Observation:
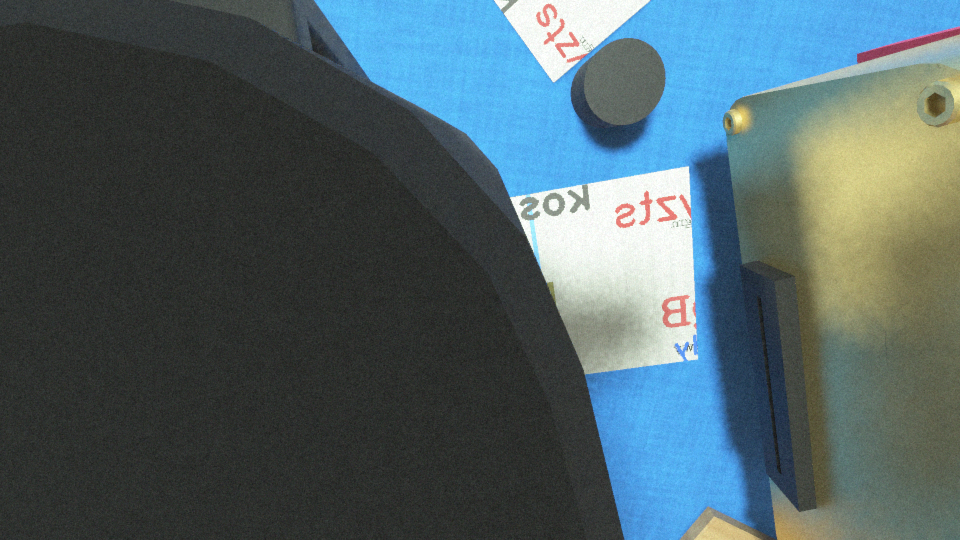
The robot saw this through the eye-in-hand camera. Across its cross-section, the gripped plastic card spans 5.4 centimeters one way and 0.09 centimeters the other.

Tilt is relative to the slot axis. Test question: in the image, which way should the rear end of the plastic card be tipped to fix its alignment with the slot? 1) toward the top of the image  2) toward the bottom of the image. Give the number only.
2
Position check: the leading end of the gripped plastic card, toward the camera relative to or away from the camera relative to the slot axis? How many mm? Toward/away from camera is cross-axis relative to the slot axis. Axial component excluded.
toward, 10.7 mm
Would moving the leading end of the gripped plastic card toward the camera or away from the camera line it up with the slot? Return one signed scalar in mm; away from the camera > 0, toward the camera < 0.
10.7
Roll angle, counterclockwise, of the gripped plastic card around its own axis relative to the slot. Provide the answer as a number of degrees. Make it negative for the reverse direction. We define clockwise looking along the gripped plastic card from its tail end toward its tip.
0
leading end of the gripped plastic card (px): (693, 268)
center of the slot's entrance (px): (769, 390)
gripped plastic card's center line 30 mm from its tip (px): (580, 285)
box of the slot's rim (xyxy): [756, 297, 781, 473]
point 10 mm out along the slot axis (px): (731, 398)
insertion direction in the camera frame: [0.96, -0.26, -0.09]
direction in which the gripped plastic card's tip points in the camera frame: [0.98, -0.16, -0.10]
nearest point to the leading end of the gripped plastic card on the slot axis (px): (725, 400)
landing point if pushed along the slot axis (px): (737, 257)
